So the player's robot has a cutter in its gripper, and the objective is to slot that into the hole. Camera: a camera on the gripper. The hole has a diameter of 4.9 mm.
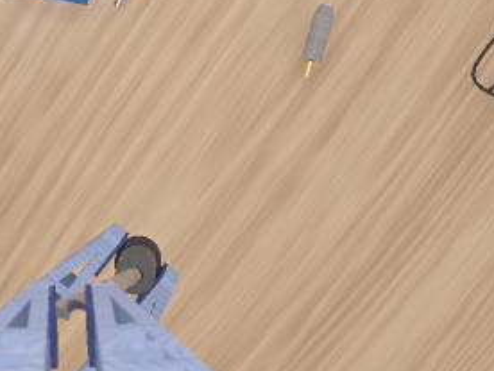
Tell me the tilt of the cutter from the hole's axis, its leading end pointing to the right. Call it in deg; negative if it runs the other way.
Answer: 11
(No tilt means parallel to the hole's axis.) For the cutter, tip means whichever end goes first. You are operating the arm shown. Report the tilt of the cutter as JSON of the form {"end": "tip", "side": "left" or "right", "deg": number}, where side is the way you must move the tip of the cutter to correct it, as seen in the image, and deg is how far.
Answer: {"end": "tip", "side": "left", "deg": 11}
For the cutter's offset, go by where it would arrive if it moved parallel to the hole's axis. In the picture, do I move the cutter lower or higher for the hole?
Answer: Move it lower in the picture.
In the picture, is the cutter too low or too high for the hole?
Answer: It's too high in the picture.
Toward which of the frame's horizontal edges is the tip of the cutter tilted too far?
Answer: Toward the bottom edge
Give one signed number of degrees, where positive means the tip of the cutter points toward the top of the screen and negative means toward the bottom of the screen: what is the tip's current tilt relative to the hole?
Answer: -6
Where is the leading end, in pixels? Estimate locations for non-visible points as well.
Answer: x=133, y=275
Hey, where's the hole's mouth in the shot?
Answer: x=135, y=275
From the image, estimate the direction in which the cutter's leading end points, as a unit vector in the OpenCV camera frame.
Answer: [0.28, -0.08, 0.96]
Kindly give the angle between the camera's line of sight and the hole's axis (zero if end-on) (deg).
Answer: 13
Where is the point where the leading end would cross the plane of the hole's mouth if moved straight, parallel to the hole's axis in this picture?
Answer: x=135, y=269
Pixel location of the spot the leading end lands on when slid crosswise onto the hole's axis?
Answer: x=133, y=281
